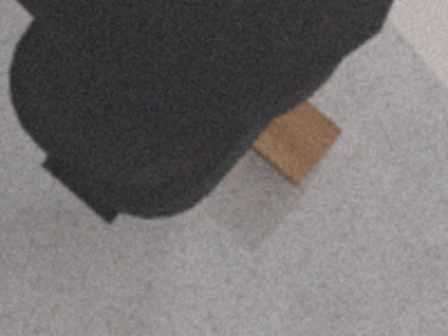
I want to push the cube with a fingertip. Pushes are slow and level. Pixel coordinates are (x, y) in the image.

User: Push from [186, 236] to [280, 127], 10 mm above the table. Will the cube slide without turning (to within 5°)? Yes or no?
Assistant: No
